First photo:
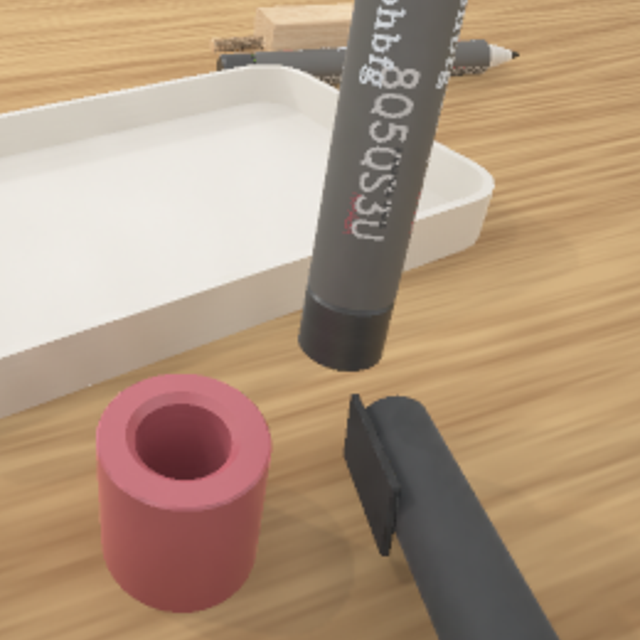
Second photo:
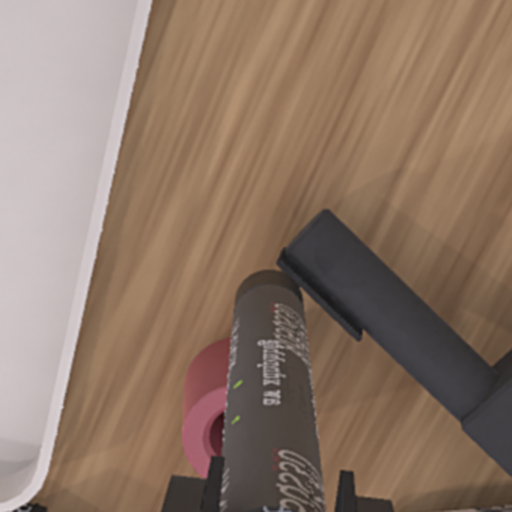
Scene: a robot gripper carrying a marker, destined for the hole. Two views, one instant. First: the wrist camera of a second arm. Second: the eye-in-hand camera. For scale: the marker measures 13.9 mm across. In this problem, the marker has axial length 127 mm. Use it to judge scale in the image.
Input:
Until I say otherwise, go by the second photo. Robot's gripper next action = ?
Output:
Swing the marker's tail end 2 degrees to the right and 5 degrees away from the viewer, pivoting on its leading end. Shift the marker 8.1 mm to the left and 31.1 mm away from the viewer. Then guide it straight in.
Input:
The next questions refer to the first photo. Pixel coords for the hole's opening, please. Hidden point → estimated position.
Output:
(183, 433)
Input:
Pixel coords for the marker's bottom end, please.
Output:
(338, 349)
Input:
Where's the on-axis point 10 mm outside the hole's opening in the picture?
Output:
(185, 385)
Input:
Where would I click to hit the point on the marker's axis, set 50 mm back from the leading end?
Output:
(399, 51)
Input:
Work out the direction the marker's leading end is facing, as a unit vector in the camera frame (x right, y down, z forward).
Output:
[-0.04, 0.87, 0.49]
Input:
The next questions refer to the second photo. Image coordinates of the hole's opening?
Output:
(242, 438)
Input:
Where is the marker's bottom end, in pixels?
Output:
(268, 301)
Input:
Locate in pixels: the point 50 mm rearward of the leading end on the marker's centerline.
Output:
(269, 386)
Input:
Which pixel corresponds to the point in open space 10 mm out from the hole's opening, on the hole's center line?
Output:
(244, 461)
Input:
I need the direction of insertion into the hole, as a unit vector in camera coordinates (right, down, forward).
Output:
[0.02, -0.46, 0.89]
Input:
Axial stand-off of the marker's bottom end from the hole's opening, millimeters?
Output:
0.7 mm
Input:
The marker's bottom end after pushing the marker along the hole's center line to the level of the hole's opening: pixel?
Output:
(268, 300)
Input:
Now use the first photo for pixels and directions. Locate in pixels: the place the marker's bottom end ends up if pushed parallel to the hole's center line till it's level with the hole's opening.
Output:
(338, 352)
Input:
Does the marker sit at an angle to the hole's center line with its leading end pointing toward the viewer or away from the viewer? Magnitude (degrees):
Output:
toward, 6 degrees
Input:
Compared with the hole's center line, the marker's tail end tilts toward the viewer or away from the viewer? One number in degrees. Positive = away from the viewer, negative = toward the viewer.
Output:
6
